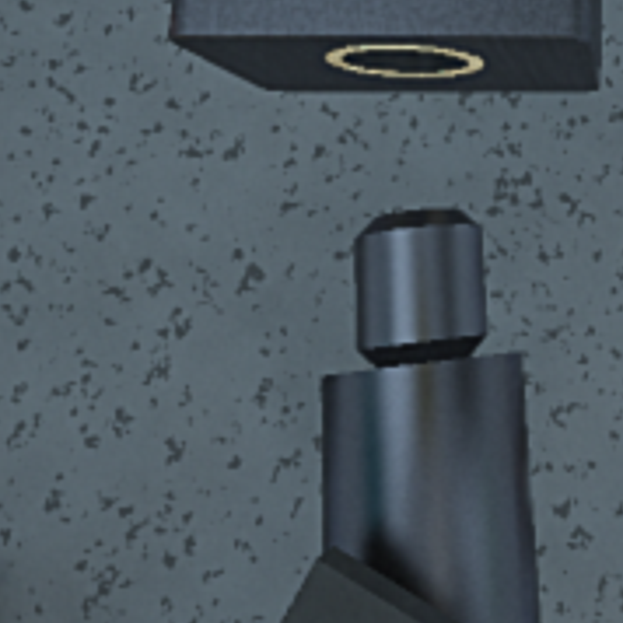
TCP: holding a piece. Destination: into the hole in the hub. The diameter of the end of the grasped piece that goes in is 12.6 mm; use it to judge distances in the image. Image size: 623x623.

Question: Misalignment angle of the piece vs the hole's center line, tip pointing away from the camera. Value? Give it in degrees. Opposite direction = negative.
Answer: 3

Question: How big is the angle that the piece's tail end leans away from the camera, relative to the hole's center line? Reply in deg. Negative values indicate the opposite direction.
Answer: -3

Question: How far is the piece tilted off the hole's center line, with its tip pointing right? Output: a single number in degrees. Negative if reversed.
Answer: -6

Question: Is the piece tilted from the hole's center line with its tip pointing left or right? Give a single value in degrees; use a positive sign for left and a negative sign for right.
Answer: 6

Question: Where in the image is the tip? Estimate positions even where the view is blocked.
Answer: (417, 214)

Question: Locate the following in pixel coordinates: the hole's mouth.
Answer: (405, 61)

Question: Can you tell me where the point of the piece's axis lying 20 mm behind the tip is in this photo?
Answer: (426, 431)

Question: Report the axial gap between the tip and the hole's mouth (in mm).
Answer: 15.5

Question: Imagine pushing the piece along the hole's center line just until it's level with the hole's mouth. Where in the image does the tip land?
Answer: (427, 62)

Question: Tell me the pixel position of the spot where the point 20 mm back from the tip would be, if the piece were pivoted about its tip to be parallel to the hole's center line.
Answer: (403, 431)
